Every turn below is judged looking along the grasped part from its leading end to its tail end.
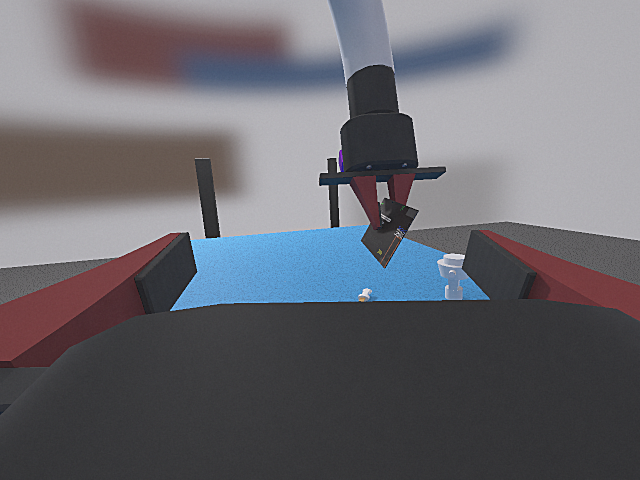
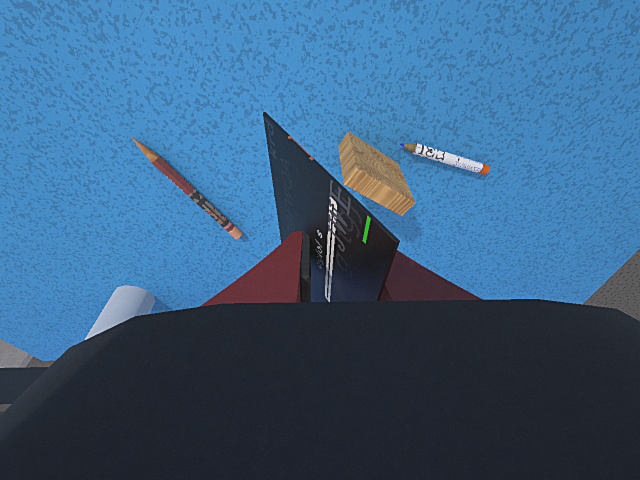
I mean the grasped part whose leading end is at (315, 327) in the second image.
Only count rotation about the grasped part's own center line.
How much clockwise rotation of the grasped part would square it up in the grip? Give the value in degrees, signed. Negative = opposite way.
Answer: -30
